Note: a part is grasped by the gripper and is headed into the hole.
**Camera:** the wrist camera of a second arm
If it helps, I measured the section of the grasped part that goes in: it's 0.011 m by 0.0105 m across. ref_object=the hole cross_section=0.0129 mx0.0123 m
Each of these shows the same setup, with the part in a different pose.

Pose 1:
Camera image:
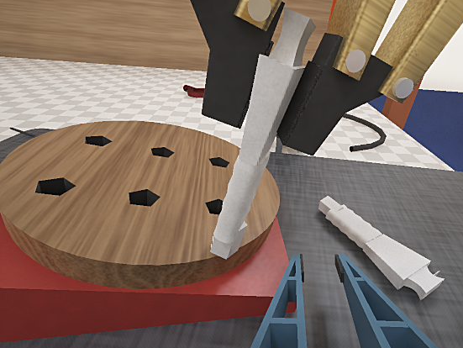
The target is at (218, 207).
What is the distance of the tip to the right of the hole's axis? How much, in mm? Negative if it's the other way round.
5.5

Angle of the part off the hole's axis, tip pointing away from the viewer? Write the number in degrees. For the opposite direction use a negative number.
-1

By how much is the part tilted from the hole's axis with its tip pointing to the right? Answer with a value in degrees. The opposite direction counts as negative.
-3

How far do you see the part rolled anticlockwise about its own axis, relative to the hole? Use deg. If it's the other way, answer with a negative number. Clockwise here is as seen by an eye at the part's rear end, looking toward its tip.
-24

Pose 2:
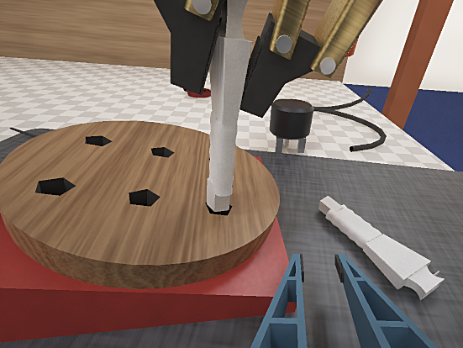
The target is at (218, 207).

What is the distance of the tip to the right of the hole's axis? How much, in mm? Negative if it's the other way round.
-0.1

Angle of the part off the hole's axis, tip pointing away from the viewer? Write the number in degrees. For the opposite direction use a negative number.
0

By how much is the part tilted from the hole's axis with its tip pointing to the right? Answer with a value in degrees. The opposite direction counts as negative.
7

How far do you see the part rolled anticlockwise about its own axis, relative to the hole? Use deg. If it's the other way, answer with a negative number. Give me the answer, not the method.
14

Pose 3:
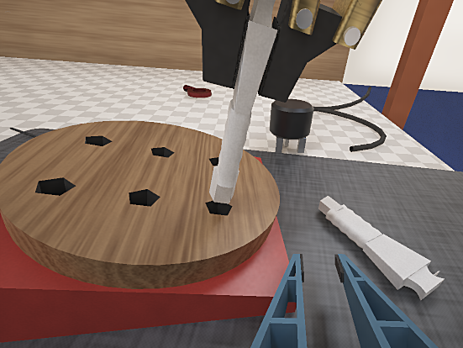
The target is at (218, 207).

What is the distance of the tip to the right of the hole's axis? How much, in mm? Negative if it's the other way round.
0.0

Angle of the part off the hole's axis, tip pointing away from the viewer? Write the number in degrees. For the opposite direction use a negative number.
0

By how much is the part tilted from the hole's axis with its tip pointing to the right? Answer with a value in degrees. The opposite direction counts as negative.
0

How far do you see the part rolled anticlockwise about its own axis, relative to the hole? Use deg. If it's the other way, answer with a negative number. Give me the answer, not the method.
0

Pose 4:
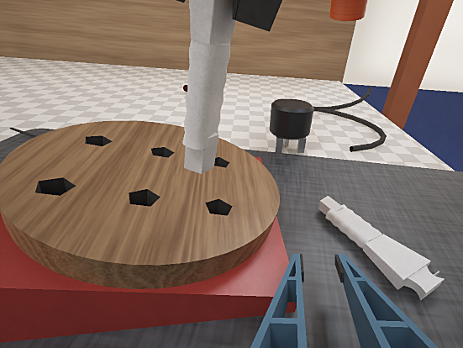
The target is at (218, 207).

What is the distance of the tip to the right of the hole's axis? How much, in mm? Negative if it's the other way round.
-11.3

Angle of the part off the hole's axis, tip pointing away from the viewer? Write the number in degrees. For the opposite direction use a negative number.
1

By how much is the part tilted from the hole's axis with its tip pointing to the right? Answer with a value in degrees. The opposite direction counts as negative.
1

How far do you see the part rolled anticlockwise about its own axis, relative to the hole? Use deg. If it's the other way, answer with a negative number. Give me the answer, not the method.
-21

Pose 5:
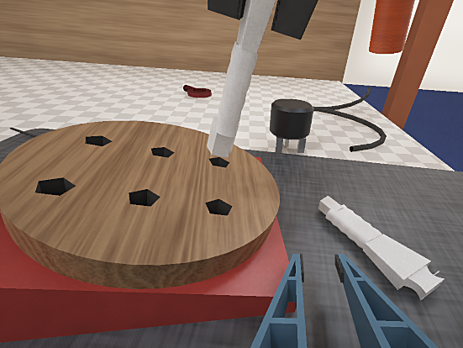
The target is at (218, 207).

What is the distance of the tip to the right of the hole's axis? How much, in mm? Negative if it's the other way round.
-4.8

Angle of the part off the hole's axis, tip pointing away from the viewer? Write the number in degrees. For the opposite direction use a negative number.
0

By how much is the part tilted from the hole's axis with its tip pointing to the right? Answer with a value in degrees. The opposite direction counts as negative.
-3

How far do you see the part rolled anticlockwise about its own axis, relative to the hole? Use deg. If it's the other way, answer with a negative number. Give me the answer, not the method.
2
